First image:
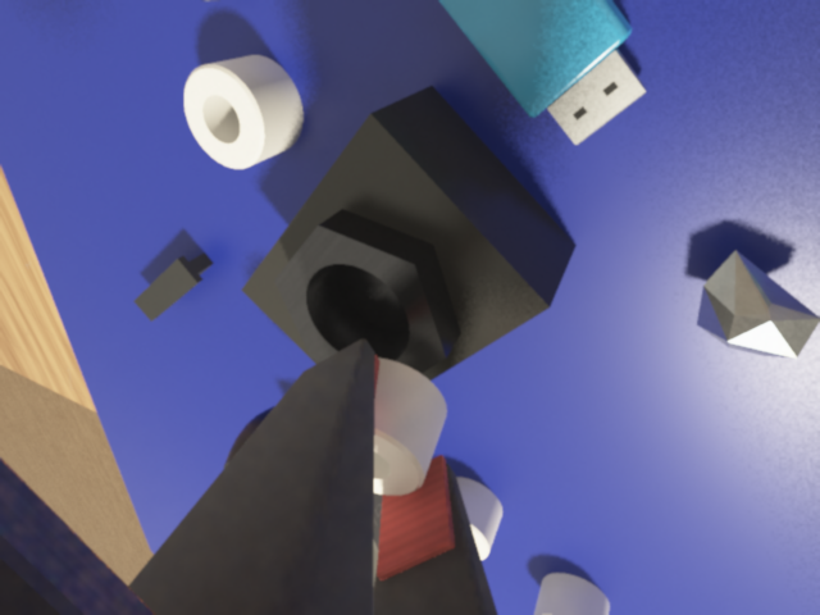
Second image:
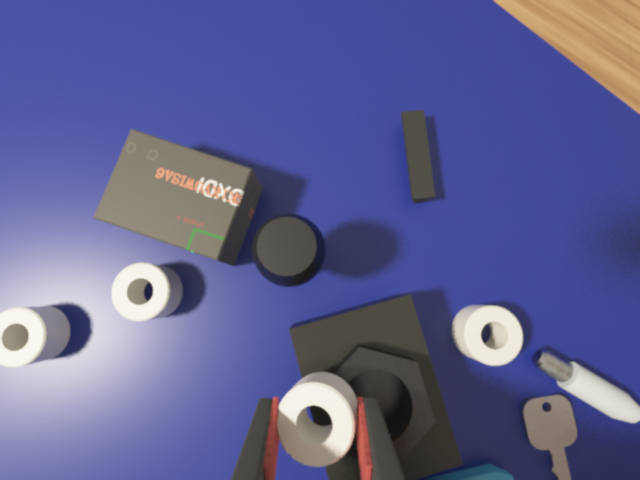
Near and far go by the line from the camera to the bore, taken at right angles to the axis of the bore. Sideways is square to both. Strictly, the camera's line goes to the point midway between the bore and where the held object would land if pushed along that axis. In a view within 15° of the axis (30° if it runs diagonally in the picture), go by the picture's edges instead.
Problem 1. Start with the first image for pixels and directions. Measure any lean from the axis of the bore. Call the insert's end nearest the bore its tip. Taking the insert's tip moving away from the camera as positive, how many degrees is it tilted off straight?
-4°
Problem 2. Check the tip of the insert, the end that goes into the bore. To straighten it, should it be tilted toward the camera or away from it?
Away from it
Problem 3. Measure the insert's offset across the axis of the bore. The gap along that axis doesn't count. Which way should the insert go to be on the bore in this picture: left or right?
left
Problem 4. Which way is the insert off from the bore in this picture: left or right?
right
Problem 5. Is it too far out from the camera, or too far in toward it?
Too far out from the camera, 8 mm.
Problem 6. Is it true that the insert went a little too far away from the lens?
Yes
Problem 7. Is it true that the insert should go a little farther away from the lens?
No
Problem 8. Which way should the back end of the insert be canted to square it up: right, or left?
It should be canted left.
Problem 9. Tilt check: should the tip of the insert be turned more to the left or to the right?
right
